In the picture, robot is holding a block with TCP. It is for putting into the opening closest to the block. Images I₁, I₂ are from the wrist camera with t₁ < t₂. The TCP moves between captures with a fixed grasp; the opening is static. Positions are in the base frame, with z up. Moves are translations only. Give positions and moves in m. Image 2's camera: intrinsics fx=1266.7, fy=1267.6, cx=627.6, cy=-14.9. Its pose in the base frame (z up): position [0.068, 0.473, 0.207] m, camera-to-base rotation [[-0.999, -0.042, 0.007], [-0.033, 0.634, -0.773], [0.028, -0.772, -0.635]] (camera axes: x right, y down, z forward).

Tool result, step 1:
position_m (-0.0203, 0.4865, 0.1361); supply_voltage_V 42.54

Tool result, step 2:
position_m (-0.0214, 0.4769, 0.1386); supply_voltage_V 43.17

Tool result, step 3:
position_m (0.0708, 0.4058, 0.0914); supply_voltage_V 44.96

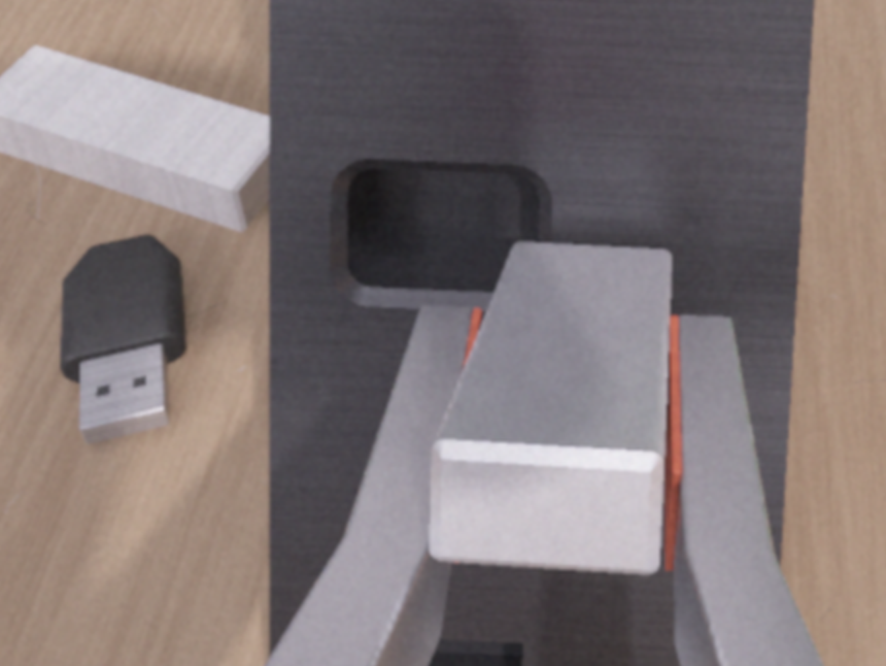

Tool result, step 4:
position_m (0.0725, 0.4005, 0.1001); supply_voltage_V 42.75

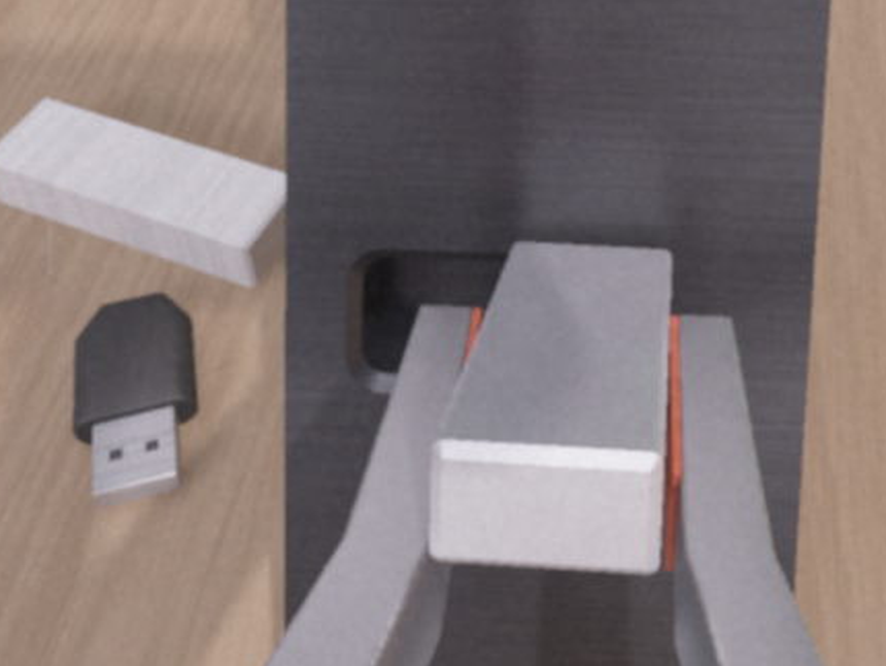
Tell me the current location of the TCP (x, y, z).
(0.0725, 0.4005, 0.1001)

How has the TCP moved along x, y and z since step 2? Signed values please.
(0.0939, -0.0764, -0.0385)
